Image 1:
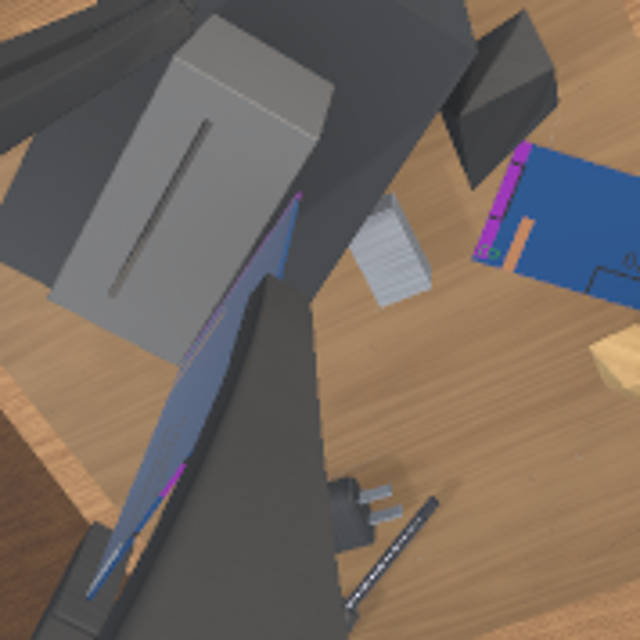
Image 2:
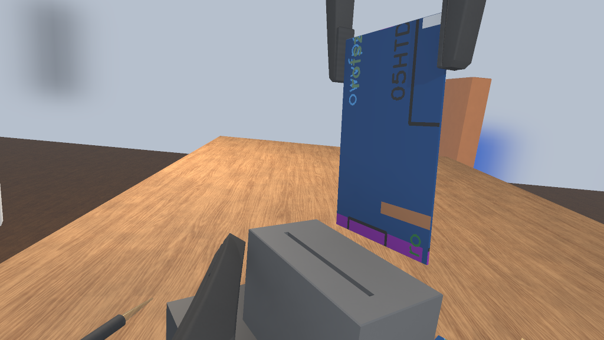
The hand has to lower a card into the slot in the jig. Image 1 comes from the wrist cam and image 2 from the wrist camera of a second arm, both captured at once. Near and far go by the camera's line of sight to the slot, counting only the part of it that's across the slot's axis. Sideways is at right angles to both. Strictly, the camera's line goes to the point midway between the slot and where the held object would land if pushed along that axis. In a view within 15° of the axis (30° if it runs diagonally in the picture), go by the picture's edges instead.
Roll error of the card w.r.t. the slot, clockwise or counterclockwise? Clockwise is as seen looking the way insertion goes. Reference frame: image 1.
Clockwise

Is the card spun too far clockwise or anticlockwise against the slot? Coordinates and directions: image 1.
clockwise
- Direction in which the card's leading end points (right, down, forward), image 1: [0.00, -0.33, 0.94]
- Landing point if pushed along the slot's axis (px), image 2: [373, 250]
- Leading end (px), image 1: [240, 278]

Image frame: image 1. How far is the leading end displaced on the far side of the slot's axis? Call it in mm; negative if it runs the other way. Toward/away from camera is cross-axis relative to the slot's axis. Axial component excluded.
4.5

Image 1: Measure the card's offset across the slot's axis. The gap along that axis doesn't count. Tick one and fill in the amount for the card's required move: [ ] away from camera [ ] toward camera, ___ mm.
Toward camera, 4.5 mm
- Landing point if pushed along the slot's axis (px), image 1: [243, 271]
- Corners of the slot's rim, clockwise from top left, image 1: [204, 118], [213, 123], [115, 298], [106, 294]
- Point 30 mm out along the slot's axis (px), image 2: [330, 184]
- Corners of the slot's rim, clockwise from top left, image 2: [283, 232], [288, 231], [374, 294], [369, 296]
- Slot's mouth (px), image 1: [157, 212]
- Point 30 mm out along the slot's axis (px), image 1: [122, 268]

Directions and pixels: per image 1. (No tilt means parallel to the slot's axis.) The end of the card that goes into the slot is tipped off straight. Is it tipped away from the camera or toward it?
away
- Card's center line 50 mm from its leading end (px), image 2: [383, 121]

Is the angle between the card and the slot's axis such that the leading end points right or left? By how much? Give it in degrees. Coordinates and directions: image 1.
0.0 degrees
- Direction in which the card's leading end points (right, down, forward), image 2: [-0.04, 0.99, 0.14]
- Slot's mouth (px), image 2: [321, 258]

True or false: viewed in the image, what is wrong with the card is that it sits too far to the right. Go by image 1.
True
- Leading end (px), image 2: [375, 241]
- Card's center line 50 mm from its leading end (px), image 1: [206, 377]
